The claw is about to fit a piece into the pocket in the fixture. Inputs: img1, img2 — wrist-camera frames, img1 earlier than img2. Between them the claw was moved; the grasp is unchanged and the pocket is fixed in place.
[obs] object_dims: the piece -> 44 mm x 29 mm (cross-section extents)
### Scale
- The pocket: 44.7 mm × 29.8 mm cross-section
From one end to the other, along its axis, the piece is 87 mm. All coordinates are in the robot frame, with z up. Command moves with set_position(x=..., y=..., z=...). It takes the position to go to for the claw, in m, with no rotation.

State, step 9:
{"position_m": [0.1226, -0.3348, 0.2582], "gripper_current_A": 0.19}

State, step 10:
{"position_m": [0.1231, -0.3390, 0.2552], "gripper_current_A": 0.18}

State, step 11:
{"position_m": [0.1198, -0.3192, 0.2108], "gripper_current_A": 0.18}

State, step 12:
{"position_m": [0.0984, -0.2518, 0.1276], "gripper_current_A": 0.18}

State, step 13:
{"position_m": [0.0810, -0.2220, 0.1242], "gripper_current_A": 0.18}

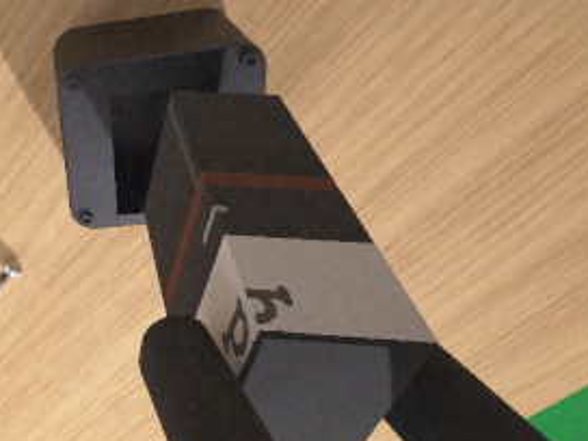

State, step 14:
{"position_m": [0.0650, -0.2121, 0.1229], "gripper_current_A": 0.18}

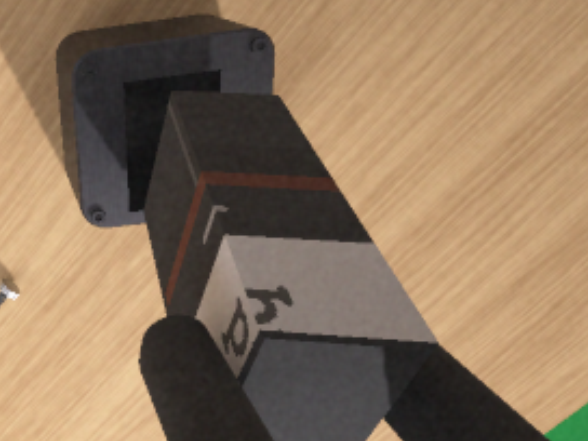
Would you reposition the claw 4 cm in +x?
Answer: set_position(x=0.1050, y=-0.2121, z=0.1229)
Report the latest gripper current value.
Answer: 0.18 A
